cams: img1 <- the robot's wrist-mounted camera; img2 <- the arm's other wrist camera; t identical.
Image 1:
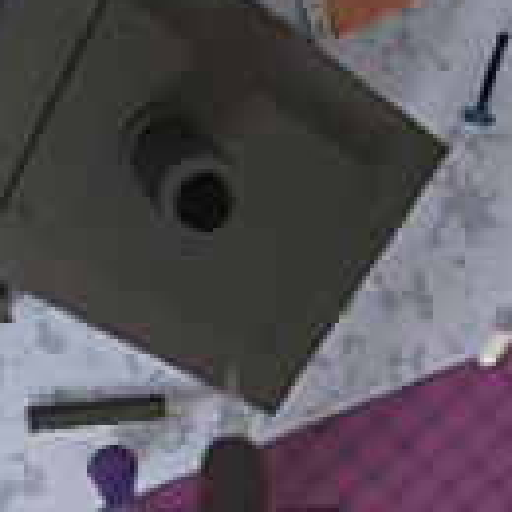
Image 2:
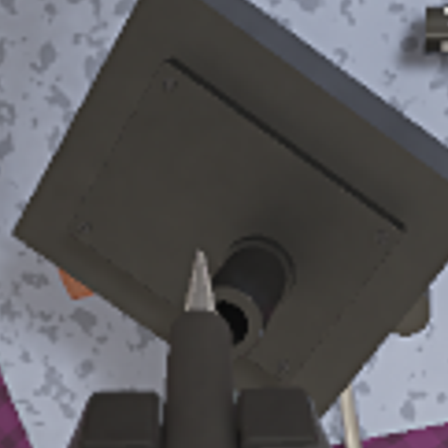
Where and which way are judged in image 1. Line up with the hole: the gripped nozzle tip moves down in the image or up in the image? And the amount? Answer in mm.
up, 29.4 mm
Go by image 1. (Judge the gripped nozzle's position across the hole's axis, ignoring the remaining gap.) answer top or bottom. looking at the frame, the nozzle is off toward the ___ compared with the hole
bottom
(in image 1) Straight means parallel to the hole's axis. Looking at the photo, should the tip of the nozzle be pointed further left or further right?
It should be pointed further left.
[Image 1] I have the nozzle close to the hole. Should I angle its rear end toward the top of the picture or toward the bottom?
Bottom
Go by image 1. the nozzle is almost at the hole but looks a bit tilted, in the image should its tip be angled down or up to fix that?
its tip should be angled up.
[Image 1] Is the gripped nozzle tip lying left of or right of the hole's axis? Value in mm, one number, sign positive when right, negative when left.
-1.6
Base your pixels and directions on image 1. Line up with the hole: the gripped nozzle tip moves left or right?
right
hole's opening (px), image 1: (204, 203)
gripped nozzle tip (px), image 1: (233, 373)
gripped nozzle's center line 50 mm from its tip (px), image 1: (232, 465)
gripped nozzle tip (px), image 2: (200, 253)
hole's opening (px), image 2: (224, 324)
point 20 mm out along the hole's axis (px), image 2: (208, 347)
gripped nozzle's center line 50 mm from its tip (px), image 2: (200, 338)
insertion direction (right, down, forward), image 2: [0.19, -0.38, 0.90]
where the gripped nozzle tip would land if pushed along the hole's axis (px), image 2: (228, 223)
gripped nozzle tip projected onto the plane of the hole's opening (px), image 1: (203, 319)
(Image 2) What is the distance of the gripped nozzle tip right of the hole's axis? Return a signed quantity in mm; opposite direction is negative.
1.4
